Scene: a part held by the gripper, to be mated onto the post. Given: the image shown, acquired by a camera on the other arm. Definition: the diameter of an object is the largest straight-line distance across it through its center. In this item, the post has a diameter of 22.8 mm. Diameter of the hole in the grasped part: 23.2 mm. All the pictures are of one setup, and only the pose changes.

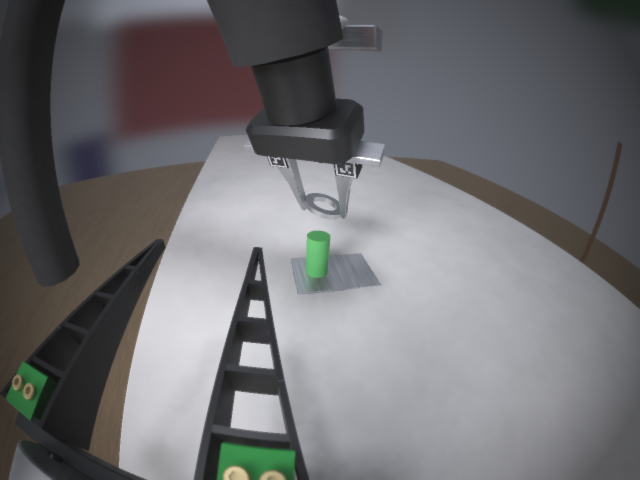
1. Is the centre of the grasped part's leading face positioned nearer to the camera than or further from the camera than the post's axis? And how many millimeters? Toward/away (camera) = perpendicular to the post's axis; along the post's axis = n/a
Further, 4.6 mm
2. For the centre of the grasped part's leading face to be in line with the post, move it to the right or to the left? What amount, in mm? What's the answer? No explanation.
Left, 2.9 mm
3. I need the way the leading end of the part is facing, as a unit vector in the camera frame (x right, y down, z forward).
[-0.30, 0.77, 0.57]

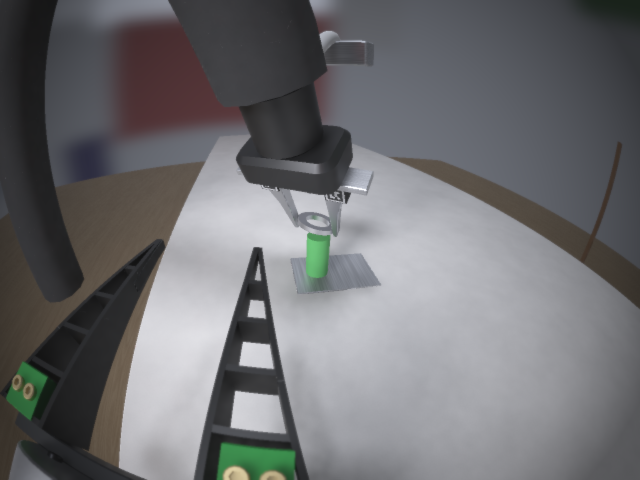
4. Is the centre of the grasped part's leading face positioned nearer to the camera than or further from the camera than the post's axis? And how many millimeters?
Further, 4.1 mm
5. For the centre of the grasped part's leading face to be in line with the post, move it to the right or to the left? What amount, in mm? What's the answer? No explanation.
Right, 2.7 mm
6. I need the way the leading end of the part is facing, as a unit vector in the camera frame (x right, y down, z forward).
[-0.25, 0.84, 0.48]

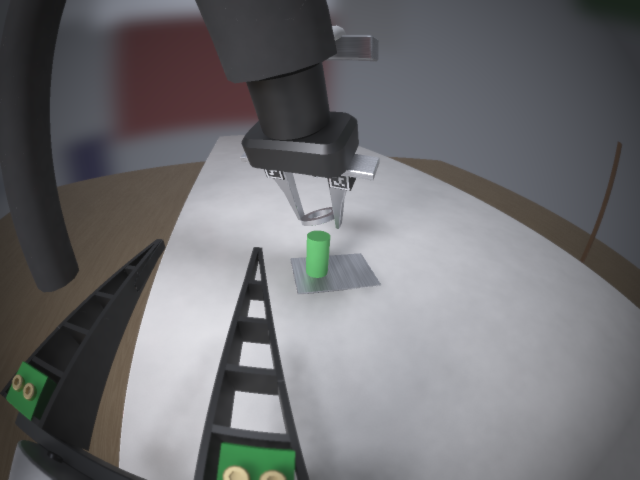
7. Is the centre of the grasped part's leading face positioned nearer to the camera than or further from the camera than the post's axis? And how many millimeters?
Further, 2.5 mm
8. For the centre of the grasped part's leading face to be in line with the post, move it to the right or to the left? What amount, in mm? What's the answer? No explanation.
Left, 1.3 mm
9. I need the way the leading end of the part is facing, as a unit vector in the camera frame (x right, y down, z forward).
[0.27, 0.91, 0.32]

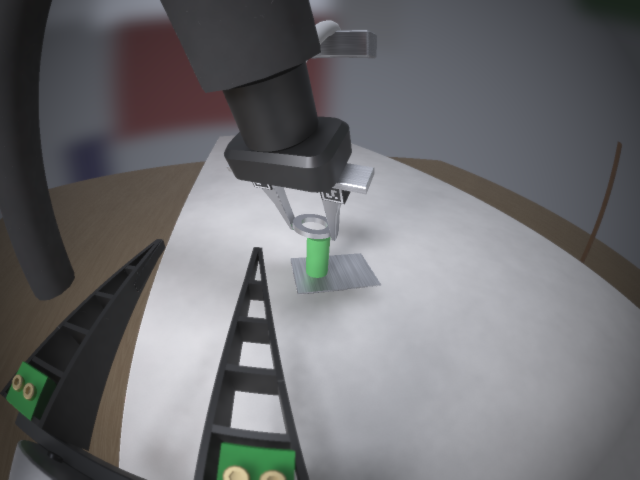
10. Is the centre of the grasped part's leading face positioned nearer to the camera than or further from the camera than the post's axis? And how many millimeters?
Nearer, 13.8 mm
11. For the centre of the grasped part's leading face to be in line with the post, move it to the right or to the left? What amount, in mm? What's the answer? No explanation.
Right, 5.1 mm
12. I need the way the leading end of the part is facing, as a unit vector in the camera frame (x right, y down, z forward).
[-0.14, 0.85, 0.51]
